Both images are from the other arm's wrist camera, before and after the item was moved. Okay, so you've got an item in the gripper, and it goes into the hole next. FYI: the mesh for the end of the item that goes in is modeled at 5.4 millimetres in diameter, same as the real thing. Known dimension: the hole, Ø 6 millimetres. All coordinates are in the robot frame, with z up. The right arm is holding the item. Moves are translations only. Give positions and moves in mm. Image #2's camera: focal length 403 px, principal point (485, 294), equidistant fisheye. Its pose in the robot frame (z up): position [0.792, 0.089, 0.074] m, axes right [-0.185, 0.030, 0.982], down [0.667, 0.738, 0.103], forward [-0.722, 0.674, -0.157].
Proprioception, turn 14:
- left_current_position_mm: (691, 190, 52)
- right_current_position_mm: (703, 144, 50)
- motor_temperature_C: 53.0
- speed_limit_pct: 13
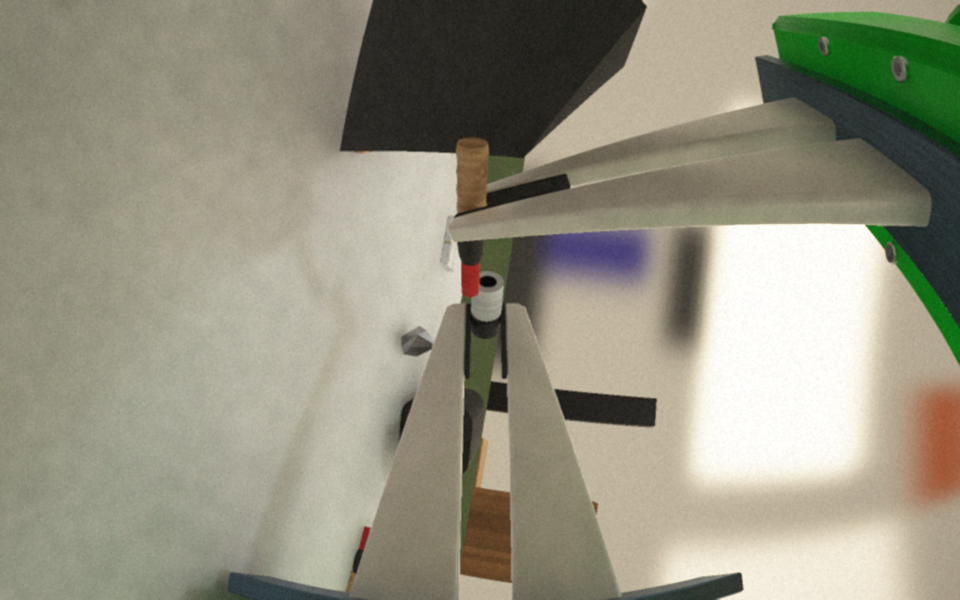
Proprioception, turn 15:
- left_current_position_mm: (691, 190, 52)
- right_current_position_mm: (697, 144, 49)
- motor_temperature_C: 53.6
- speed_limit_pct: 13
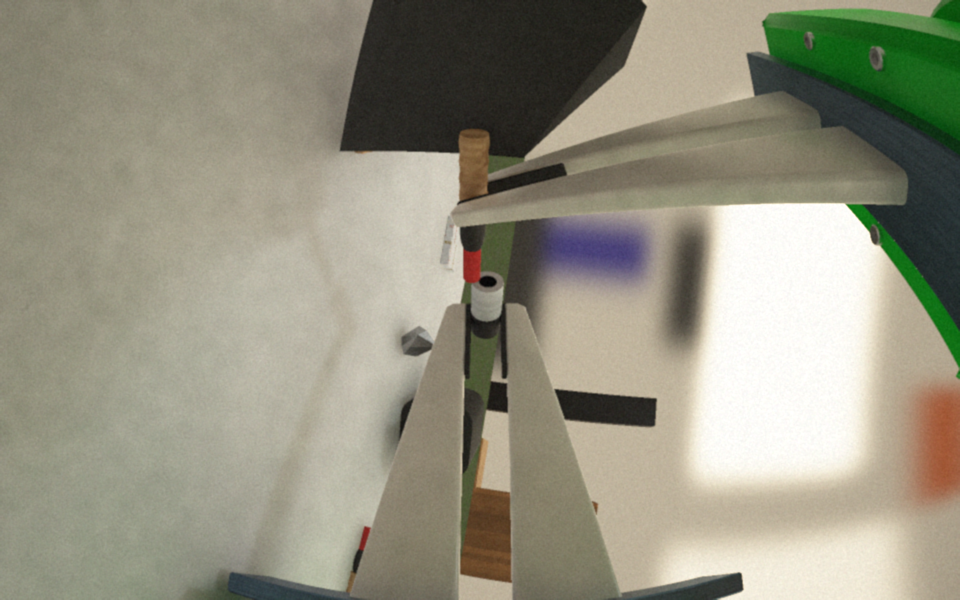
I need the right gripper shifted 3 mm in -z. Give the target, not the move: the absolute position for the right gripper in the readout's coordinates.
(697, 144, 46)
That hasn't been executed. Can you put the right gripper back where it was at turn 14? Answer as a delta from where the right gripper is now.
(6, 0, 1)
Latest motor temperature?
53.6 C
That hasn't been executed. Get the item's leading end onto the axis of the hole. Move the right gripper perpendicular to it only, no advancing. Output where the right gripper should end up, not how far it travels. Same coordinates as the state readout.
(695, 144, 54)
